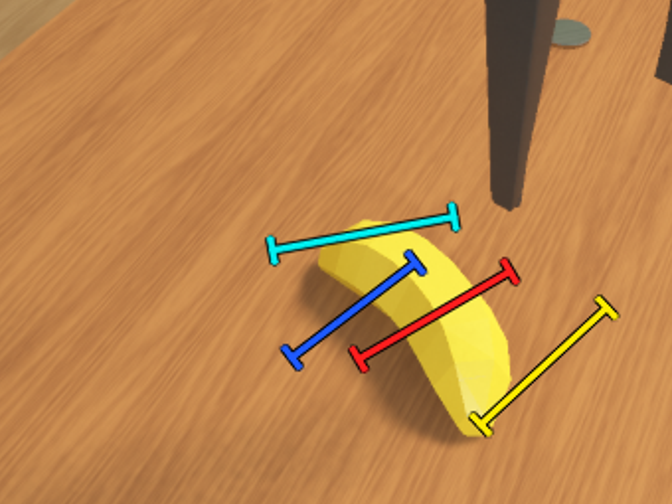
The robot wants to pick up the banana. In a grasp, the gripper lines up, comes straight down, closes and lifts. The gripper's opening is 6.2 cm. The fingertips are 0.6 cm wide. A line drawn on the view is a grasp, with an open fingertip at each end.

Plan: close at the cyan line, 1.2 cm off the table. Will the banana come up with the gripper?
No.
